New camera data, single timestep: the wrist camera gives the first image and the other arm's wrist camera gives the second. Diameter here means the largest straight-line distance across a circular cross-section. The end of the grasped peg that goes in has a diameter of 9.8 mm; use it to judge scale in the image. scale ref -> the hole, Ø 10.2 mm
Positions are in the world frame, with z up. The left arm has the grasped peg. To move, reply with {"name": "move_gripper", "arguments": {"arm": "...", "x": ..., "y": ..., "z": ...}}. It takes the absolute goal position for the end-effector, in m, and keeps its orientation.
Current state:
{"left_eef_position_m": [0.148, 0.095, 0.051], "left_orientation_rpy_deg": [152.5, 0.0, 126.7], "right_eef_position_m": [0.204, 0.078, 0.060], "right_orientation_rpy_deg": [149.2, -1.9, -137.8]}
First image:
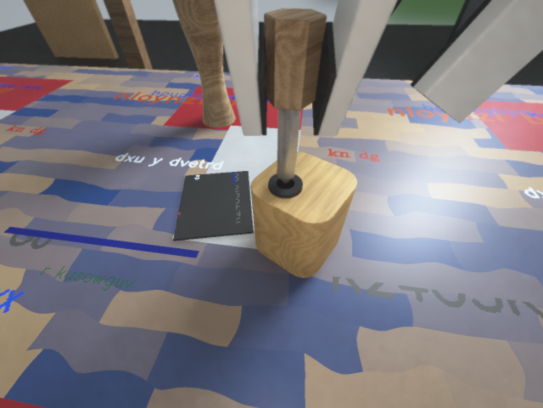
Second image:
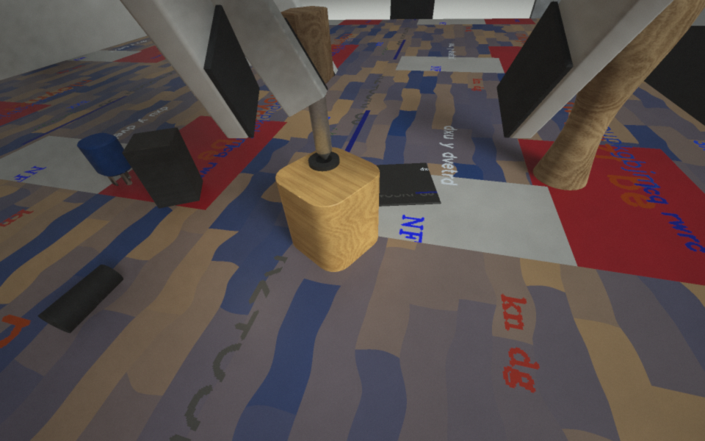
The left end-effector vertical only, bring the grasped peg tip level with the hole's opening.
{"name": "move_gripper", "arguments": {"arm": "left", "x": 0.148, "y": 0.095, "z": 0.051}}
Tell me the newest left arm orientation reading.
[152.5, 0.0, 126.7]
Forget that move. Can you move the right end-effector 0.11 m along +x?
{"name": "move_gripper", "arguments": {"arm": "right", "x": 0.314, "y": 0.078, "z": 0.060}}
